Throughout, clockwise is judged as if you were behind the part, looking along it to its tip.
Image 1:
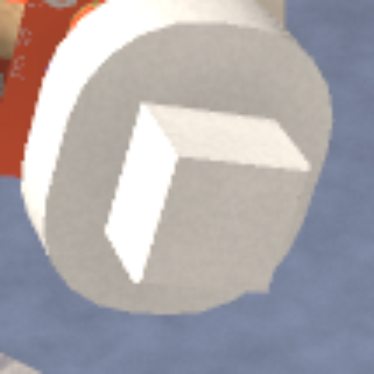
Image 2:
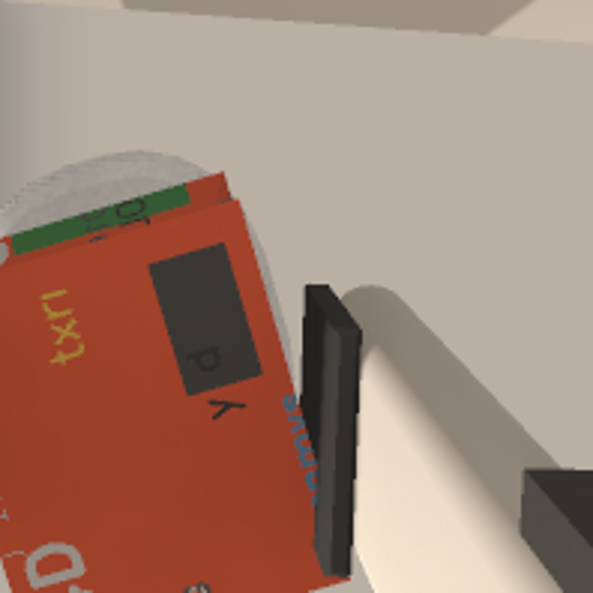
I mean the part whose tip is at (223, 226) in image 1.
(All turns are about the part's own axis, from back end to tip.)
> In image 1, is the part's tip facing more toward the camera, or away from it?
toward

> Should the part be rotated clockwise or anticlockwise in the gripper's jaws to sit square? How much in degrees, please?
clockwise, 18 degrees

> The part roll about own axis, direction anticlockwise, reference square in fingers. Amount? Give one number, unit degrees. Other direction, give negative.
18
